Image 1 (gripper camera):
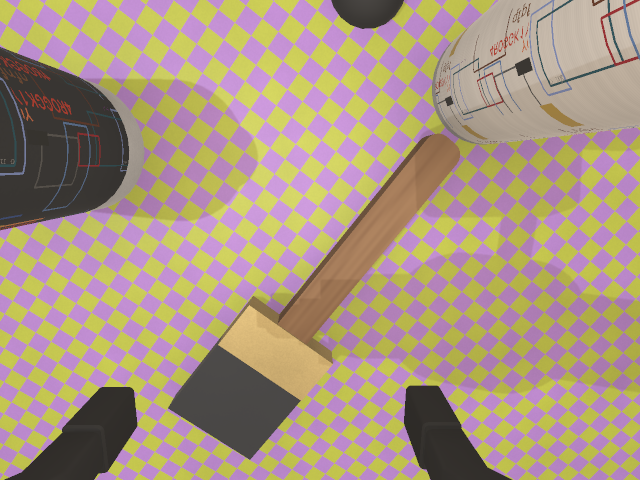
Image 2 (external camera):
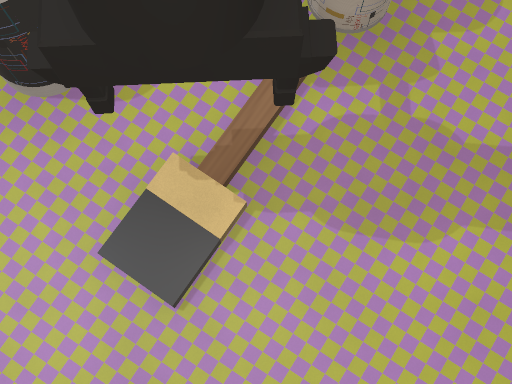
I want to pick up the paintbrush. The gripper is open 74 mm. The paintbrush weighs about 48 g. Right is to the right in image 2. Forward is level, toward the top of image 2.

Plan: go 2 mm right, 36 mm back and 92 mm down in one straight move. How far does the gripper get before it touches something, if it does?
About 84 mm
